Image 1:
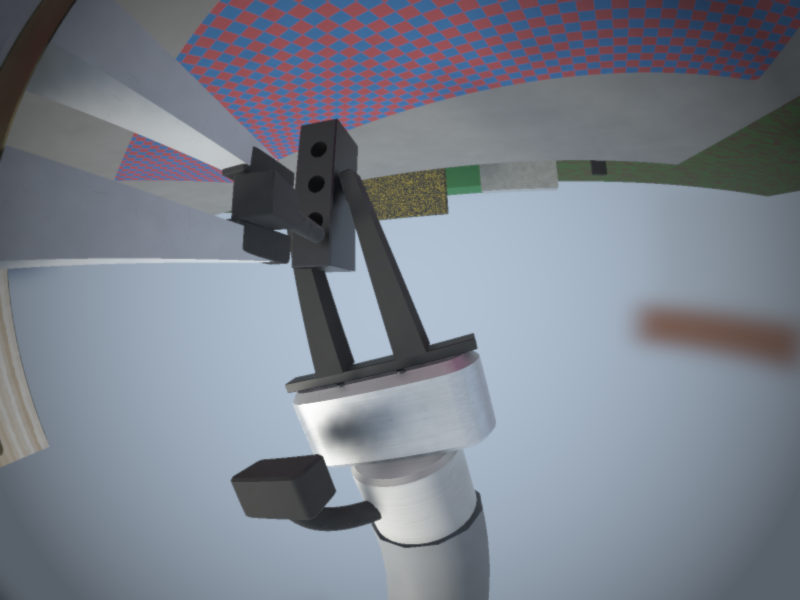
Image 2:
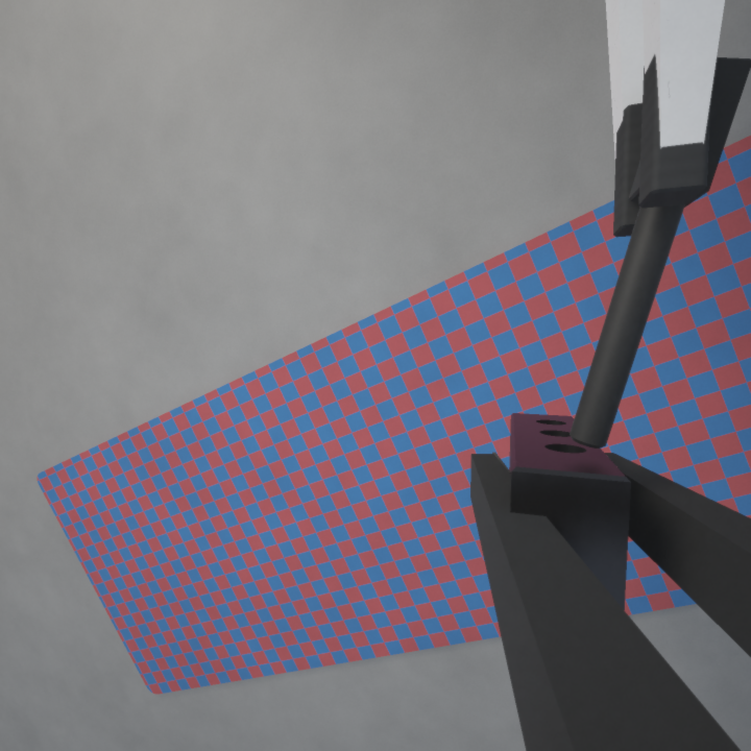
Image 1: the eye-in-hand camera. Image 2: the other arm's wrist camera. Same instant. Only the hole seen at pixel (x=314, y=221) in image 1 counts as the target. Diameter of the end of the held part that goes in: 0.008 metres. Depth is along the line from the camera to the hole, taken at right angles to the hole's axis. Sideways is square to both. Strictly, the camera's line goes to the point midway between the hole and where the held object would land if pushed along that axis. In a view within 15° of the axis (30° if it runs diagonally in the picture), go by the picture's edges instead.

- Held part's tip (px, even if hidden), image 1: (317, 234)
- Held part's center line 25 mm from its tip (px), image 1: (304, 226)
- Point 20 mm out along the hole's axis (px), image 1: (295, 212)
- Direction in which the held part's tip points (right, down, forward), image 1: [-0.04, -0.07, 1.00]
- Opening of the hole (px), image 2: (565, 448)
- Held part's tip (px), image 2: (586, 443)
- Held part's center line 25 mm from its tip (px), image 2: (619, 339)
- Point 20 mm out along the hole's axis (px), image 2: (568, 370)
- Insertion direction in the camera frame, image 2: [-0.01, 1.00, 0.07]
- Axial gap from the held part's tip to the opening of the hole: 3.2 mm
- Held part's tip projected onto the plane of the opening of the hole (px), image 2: (585, 456)
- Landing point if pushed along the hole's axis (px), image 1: (320, 235)

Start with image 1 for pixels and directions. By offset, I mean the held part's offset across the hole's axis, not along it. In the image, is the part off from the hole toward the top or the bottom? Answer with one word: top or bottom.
bottom

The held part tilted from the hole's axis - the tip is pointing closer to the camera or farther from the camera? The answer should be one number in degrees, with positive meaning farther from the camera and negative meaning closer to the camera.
13

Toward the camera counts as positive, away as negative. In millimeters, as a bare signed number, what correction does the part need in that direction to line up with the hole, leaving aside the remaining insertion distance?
-6.6
